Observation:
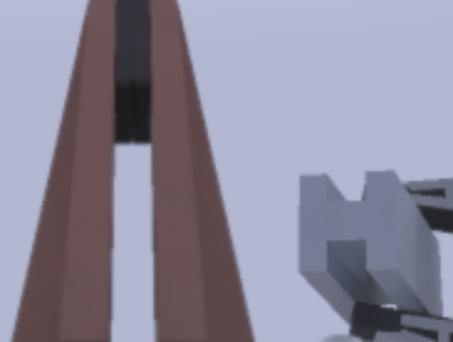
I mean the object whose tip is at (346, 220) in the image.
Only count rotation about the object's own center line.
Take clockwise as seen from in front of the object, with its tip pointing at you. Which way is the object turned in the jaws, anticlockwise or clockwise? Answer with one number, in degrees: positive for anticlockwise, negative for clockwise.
6
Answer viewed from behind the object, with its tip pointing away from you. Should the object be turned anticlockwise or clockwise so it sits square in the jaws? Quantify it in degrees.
6 degrees anticlockwise
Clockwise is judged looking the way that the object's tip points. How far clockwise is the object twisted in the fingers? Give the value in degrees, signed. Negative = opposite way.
6
